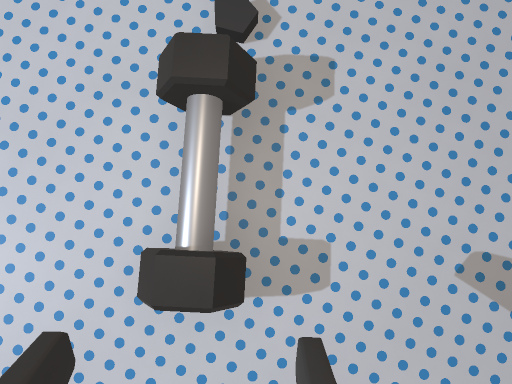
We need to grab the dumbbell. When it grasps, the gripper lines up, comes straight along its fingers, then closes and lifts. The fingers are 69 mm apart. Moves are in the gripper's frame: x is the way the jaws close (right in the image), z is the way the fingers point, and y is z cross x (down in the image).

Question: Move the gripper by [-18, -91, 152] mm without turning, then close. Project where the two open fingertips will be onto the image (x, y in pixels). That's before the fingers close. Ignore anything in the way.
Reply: [129, 9] and [251, 13]

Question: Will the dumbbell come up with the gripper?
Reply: No

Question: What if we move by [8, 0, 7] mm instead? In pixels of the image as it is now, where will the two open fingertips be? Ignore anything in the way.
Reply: [107, 331] and [320, 335]

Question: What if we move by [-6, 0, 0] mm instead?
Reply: [52, 346] and [277, 351]
